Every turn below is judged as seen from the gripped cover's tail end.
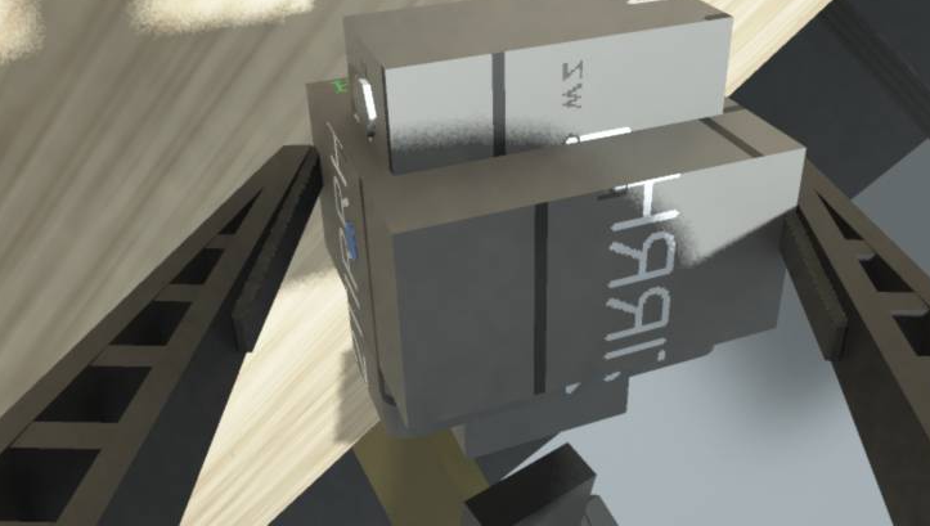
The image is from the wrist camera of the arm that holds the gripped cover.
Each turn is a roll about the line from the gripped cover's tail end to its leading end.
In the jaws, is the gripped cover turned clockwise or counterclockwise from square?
Counterclockwise

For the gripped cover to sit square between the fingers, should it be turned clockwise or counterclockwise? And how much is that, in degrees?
Clockwise, 24°
